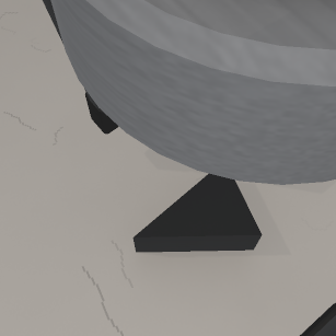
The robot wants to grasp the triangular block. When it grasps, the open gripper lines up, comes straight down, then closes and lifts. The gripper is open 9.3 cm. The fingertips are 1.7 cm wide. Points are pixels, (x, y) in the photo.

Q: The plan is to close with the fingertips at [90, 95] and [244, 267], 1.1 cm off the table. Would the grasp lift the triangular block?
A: Yes
